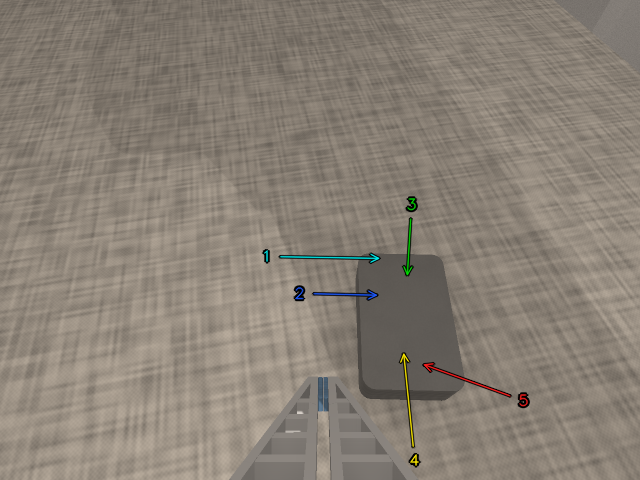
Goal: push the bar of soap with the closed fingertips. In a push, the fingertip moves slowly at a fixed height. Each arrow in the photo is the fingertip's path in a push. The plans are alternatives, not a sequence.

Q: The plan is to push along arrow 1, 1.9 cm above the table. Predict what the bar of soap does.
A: It slides, and turns clockwise by about 20° (seen from above).

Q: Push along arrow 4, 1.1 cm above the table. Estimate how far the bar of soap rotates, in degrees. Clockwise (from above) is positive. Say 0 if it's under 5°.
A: 0

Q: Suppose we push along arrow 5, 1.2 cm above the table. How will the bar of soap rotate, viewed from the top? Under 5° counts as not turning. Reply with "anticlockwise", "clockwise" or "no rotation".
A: clockwise
